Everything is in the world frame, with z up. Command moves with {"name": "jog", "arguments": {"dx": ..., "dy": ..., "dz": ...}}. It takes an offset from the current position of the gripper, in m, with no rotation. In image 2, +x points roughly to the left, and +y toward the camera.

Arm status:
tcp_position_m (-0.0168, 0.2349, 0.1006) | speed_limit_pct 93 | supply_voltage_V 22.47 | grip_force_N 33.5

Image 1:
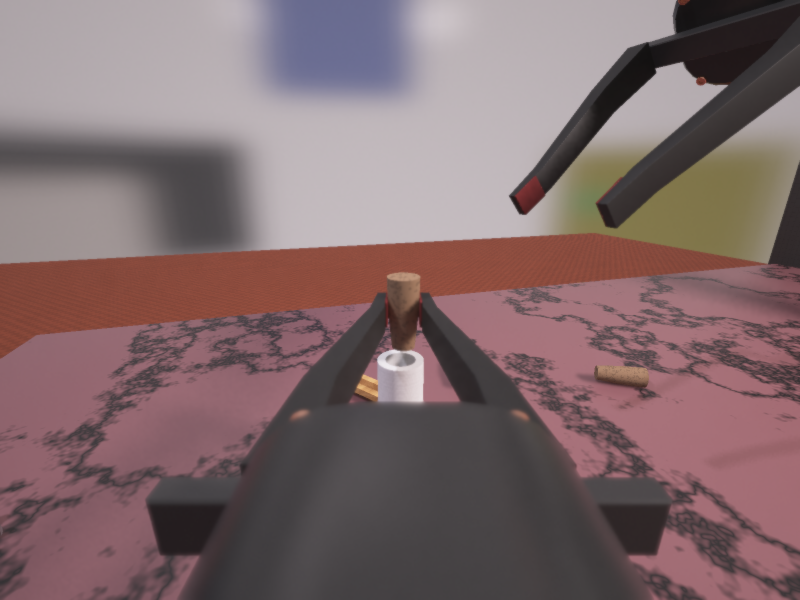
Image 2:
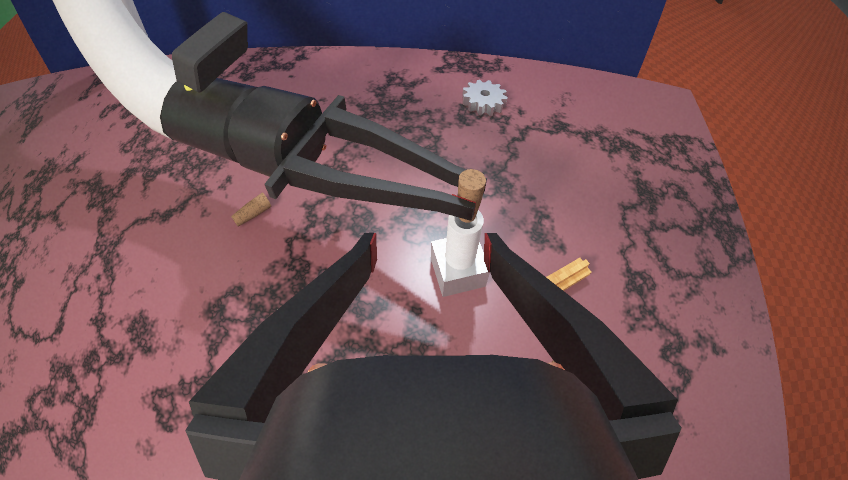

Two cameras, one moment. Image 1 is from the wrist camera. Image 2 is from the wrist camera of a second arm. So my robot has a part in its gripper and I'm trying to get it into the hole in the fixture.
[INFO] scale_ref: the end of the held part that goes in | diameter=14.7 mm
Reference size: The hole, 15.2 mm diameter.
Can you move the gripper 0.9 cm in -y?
{"name": "jog", "arguments": {"dx": 0.0000, "dy": -0.0090, "dz": 0.0000}}

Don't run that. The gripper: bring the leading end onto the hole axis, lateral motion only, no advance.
{"name": "jog", "arguments": {"dx": 0.0002, "dy": -0.0015, "dz": 0.0000}}

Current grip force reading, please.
33.5 N
